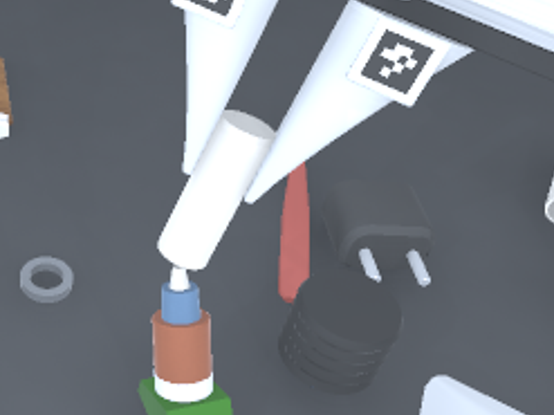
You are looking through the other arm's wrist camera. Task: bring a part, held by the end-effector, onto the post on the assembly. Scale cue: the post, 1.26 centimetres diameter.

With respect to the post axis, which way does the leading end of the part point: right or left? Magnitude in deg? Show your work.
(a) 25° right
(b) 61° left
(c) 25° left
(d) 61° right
Leading end at (181, 253)
30 mm back along its center line: (223, 174)
If it were straight, that would be at (177, 160)
The difference has a component of 44.2 px right
At about 3.42 px/mm, that's 44.2 / 3.42 = 12.9 mm
Its back end leans asin(12.9 / 30) = 25° that way, so its leading end points left
So: c
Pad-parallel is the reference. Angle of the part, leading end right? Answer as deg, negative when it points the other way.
0
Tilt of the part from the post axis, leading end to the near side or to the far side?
Far side
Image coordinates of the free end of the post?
(178, 266)
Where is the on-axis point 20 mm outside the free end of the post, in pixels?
(176, 205)
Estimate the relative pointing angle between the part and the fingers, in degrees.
0
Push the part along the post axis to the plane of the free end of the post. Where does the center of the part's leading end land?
(182, 265)
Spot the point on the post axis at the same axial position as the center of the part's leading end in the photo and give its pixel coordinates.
(178, 255)
